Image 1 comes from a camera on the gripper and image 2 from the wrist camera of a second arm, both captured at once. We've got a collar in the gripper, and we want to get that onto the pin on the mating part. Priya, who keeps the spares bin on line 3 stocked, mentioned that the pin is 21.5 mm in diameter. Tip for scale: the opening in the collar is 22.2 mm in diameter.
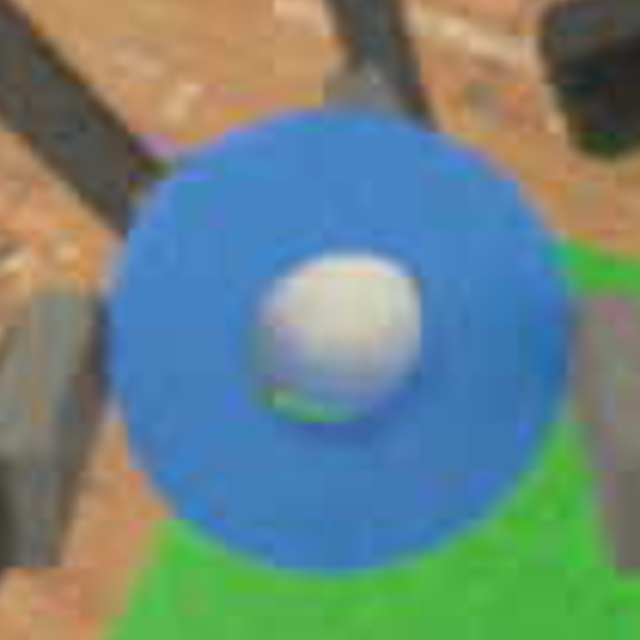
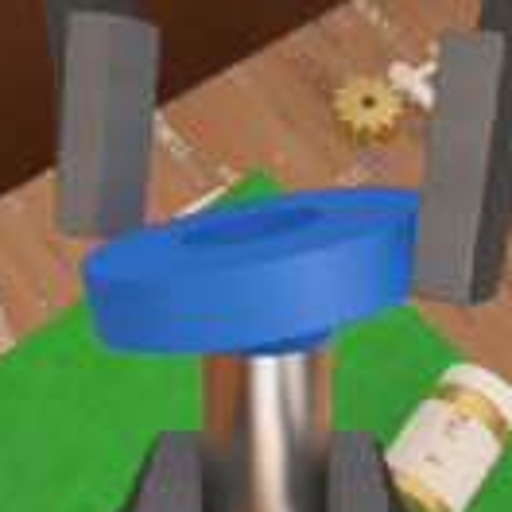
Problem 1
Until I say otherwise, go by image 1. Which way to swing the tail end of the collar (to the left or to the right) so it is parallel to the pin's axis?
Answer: left
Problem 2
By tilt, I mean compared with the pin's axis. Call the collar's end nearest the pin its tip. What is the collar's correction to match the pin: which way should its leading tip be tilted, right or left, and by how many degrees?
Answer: Right, 12 degrees
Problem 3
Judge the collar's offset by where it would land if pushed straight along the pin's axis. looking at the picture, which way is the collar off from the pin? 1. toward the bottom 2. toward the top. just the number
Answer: 2
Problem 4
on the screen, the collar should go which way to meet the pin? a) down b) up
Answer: a
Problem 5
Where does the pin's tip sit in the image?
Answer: (338, 327)
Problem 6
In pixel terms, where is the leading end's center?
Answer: (329, 329)
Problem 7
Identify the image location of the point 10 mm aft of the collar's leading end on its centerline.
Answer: (346, 350)
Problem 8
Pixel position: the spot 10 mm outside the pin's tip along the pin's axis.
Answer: (337, 349)
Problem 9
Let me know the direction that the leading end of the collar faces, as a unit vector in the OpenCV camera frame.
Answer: [-0.17, -0.18, 0.97]
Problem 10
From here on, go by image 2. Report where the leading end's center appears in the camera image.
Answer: (264, 293)
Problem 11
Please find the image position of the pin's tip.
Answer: (264, 329)
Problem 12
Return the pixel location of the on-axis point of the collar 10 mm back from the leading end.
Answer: (251, 230)
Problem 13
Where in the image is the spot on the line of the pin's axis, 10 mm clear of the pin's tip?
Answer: (263, 270)
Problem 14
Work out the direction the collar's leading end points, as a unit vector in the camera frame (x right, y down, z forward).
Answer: [0.19, 0.94, 0.30]
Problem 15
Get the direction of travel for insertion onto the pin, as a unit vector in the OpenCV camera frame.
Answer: [0.00, 0.92, 0.38]
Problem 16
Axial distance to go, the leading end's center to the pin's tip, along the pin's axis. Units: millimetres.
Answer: 6.9 mm
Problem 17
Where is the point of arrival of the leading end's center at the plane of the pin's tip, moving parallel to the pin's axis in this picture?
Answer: (264, 334)
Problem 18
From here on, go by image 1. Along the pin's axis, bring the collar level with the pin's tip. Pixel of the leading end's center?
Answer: (330, 314)
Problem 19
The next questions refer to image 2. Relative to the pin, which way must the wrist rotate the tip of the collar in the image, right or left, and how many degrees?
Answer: Left, 11 degrees
